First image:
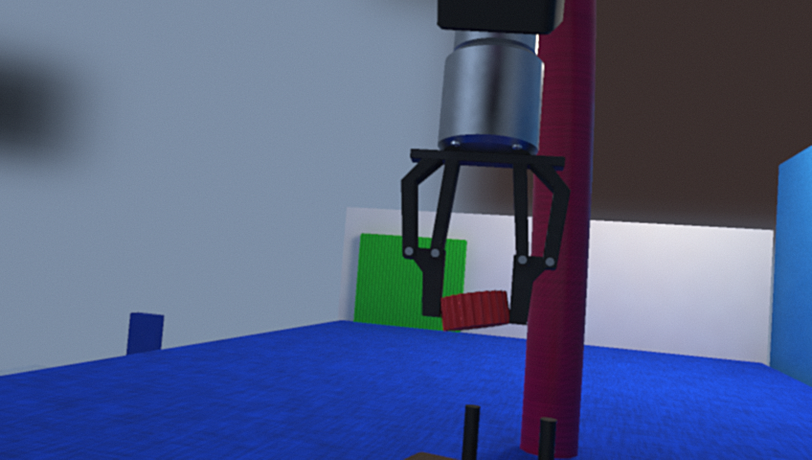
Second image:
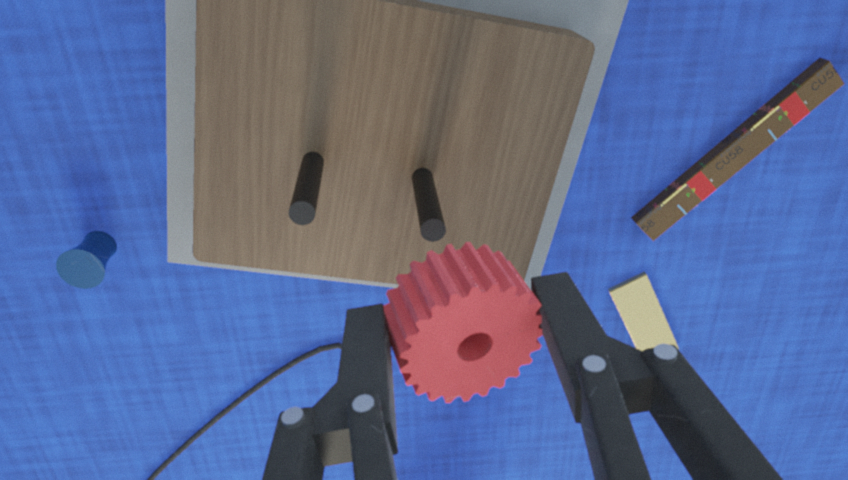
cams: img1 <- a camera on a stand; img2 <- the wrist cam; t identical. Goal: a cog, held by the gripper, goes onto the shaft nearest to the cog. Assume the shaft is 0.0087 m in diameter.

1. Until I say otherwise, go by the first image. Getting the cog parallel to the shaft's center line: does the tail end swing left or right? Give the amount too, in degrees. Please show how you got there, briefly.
Leading end at (477, 327)
10 mm back along its center line: (474, 309)
If it were straight, that would be at (478, 309)
The difference has a component of 3.5 px left
At about 1.77 px/mm, that's 3.5 / 1.77 = 2.0 mm
Its tail end leans asin(2.0 / 10) = 12° that way, so its leading end points right
Answer: Right, 12°
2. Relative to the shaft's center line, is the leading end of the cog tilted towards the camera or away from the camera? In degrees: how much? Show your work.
If it were straight, the cog would be seen about 85° from end-on
It's seen about 94° from end-on
Its tail end leans 94 - 85 = 9° away from the camera, so its leading end points towards the camera
Answer: Towards, 9°
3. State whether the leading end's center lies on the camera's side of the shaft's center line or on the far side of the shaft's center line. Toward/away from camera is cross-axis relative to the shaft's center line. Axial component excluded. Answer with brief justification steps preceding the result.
The first image: leading end at (477, 327), shaft at (472, 405)
The second image: leading end at (450, 302), shaft at (433, 230)
Let g be the gap along the axis, d the offset away from the first image's camera, and s the offset to the right in the first image
s ≈ -0.8 mm
In the first image it looks 43.3 mm out along the axis: 0.98 g + 0.19 d = 43.3
In the second image it looks 19.9 mm out along the axis: 0.47 g + 0.88 d = 19.9
Solving: g = 44.4 mm, d = -1.1 mm
Answer: Camera's side
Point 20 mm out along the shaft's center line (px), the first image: (475, 370)
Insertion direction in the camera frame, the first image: [-0.08, 1.00, -0.05]
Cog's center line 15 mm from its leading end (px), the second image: (470, 339)
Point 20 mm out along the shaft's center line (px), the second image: (439, 260)
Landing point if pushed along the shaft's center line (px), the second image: (434, 227)
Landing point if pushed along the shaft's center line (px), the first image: (471, 406)
